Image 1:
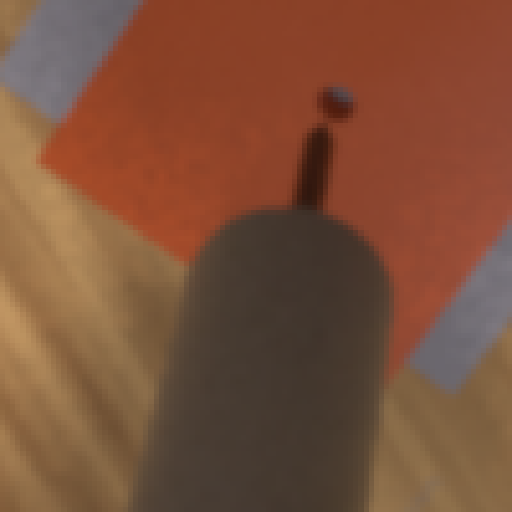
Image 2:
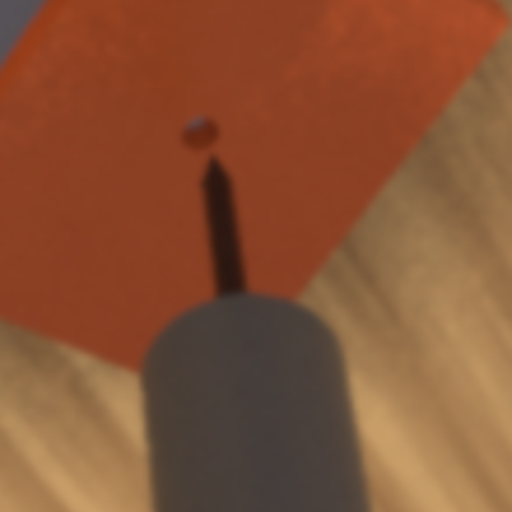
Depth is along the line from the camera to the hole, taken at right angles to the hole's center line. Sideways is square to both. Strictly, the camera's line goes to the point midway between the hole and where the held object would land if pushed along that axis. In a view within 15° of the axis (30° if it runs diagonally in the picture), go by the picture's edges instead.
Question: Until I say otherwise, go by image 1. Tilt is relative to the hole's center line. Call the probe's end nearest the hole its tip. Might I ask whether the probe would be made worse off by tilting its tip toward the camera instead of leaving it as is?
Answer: No
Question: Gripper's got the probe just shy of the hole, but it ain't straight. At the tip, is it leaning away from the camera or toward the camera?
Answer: Away
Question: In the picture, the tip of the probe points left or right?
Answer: left
